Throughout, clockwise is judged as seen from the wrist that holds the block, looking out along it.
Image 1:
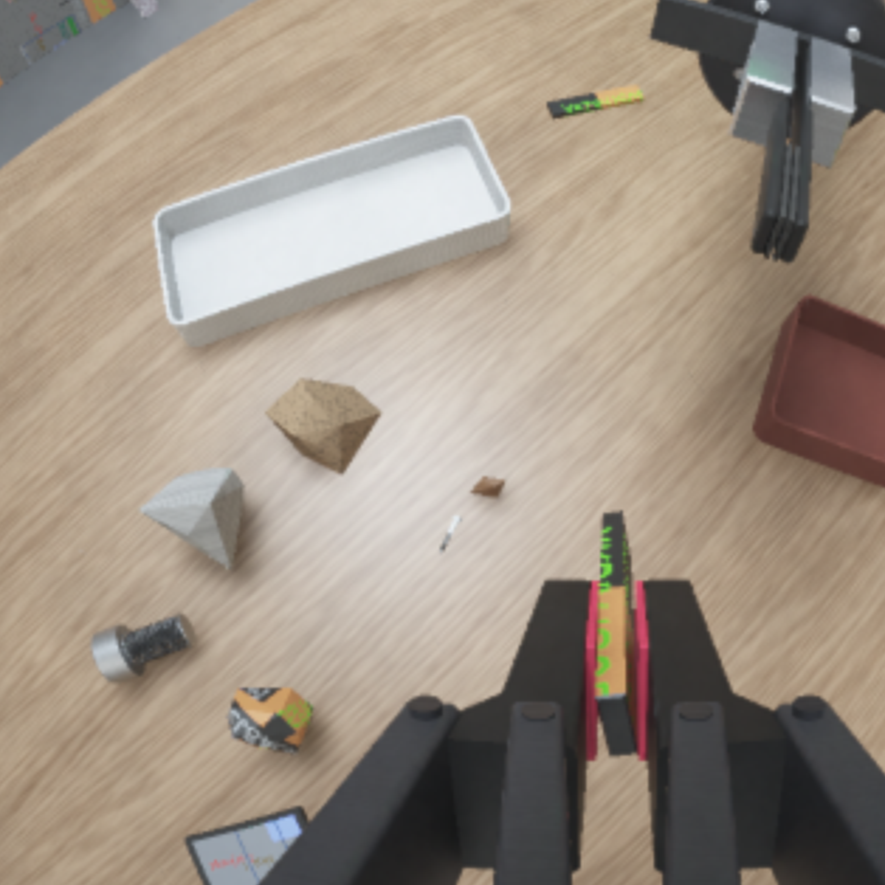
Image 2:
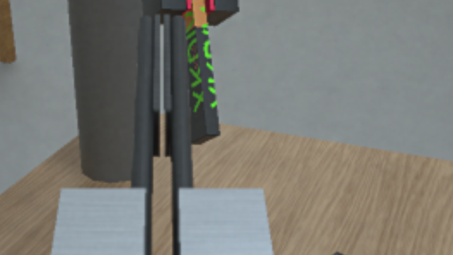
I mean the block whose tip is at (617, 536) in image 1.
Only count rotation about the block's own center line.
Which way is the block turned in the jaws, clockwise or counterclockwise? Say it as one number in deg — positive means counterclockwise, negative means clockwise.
9
